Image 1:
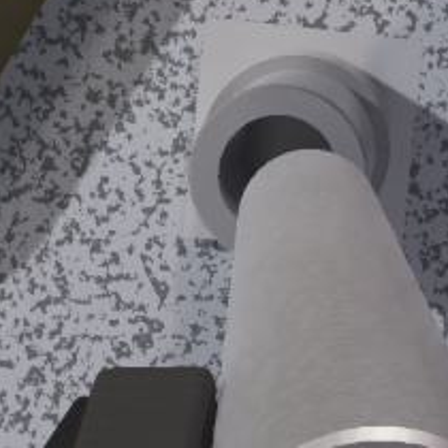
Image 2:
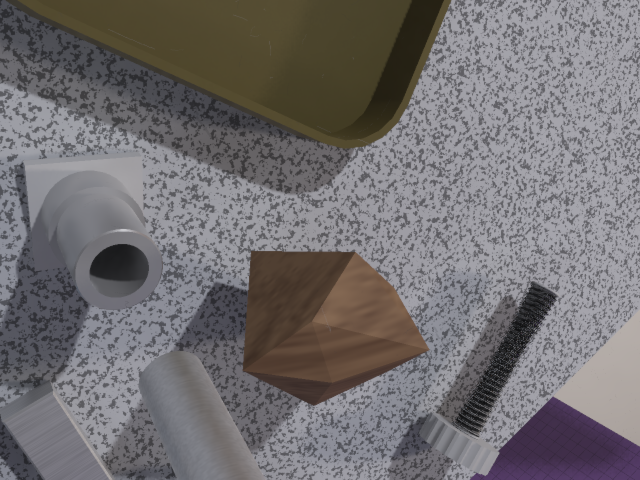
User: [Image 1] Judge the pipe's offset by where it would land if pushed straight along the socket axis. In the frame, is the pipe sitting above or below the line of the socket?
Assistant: Above

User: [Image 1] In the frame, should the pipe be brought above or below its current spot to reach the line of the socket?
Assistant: Below

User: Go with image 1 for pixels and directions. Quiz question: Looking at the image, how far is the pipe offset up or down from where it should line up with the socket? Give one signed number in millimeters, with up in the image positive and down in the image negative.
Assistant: +0.8 mm

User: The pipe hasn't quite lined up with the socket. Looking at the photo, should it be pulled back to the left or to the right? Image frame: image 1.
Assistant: It should be pulled back to the left.

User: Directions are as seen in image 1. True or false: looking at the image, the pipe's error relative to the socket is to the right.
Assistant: True

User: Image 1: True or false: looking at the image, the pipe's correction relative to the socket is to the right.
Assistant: False

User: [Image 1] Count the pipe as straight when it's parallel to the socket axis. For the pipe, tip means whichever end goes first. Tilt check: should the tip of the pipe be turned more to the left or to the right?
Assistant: right

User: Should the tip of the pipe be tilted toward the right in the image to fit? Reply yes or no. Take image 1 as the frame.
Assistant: yes
